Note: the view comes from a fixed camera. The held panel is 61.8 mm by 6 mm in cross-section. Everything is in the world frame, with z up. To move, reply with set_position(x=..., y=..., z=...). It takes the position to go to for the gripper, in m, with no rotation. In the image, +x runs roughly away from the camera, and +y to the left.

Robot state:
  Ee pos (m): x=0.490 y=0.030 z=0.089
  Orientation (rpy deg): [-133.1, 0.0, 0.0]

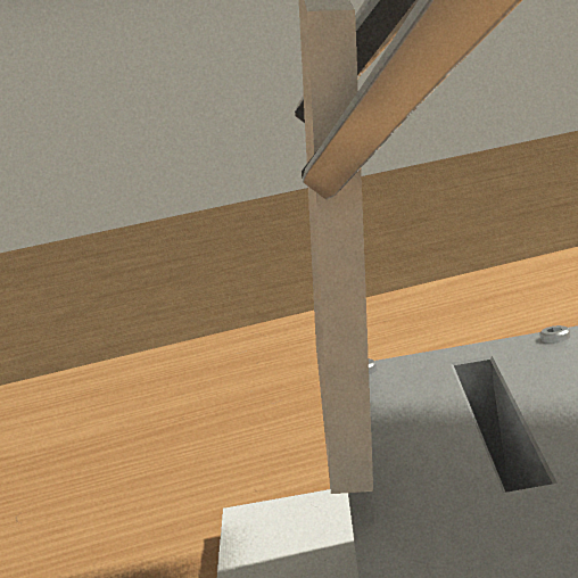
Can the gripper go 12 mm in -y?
set_position(x=0.490, y=0.018, z=0.089)

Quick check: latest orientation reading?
[-133.1, 0.0, 0.0]
